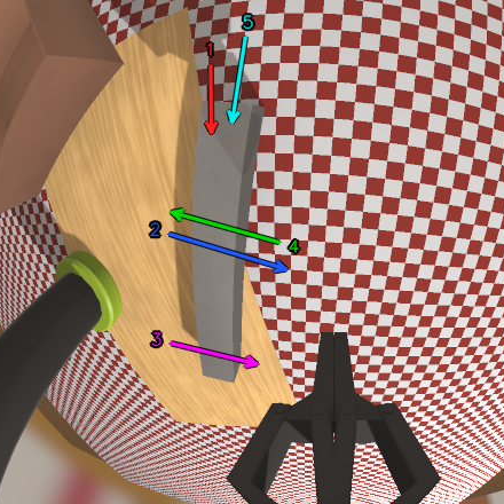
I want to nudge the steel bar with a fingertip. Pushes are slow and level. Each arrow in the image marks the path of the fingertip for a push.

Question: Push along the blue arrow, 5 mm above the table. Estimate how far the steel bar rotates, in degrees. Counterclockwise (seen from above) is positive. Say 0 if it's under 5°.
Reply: -29
